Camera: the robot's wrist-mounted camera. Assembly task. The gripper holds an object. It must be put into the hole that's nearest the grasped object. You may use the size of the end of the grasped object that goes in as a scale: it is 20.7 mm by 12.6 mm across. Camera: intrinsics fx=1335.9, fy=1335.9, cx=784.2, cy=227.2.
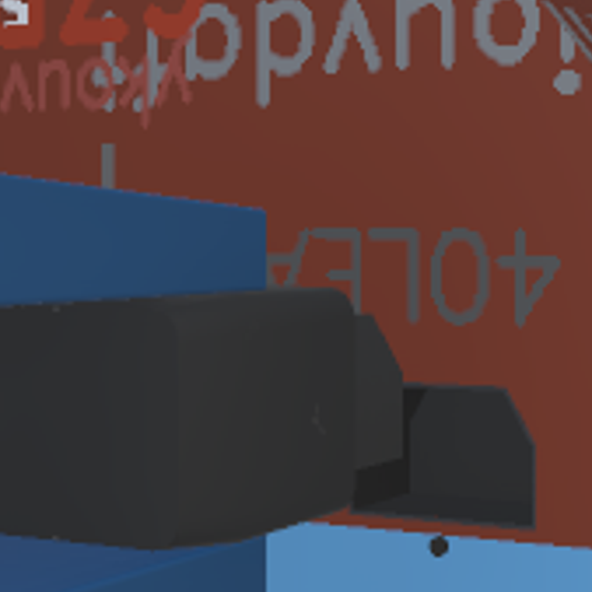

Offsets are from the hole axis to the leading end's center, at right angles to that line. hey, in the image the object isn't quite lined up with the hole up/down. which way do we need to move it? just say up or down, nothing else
down
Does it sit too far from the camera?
Yes.
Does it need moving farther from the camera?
No.
